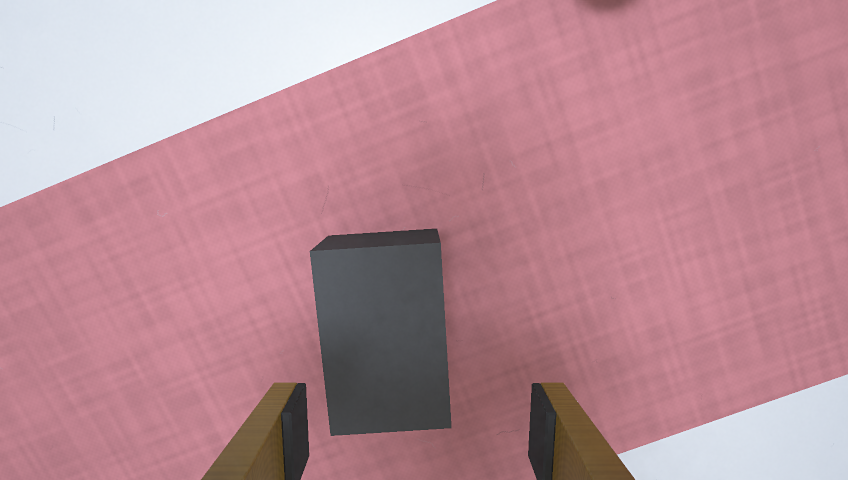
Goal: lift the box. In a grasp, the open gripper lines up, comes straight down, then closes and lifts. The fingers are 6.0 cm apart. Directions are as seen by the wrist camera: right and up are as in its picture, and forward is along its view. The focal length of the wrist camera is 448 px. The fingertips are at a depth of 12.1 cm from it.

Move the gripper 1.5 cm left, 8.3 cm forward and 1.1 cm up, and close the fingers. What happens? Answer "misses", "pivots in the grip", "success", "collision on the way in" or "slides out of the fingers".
success
